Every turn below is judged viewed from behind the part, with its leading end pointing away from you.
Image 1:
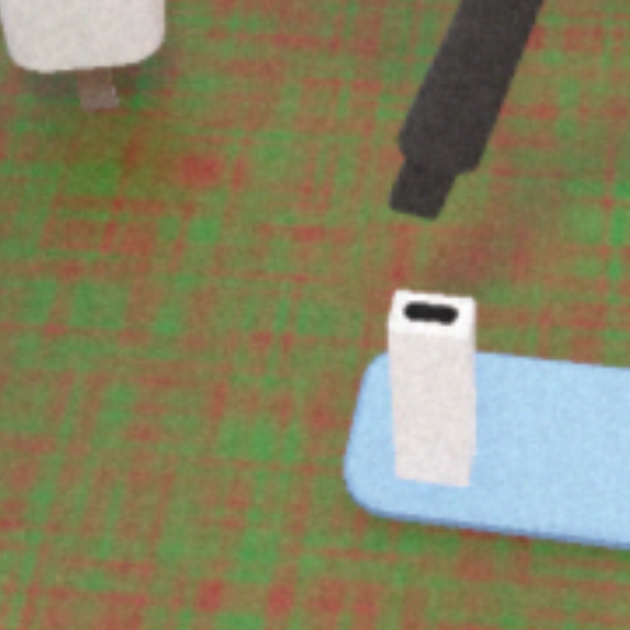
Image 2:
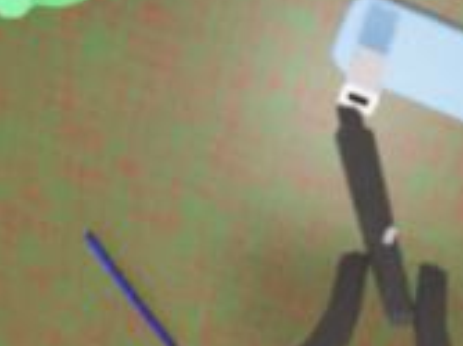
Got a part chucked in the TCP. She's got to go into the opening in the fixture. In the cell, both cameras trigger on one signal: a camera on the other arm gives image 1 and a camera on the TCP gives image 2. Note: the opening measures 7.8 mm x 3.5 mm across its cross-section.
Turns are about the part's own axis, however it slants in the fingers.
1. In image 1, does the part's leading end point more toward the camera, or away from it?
away
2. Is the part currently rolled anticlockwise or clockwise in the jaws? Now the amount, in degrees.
11° clockwise
